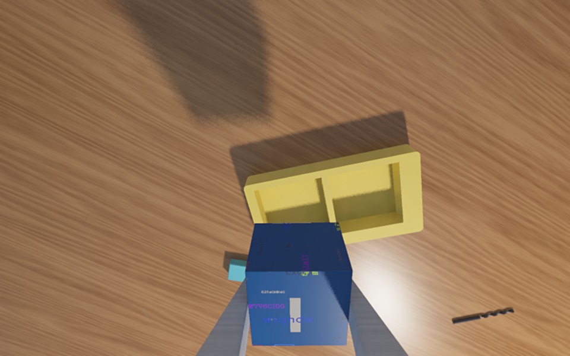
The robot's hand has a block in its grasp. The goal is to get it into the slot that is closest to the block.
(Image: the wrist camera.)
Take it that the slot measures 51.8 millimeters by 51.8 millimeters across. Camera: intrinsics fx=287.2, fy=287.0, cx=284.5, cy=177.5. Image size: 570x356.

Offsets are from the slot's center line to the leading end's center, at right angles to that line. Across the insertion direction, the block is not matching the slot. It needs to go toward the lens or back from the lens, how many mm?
Toward the lens, 1 mm.

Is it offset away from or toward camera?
Away

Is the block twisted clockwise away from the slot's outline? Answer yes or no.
Yes

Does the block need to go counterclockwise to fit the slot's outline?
Yes

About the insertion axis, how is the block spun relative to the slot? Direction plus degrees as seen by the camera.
CW 11.3°
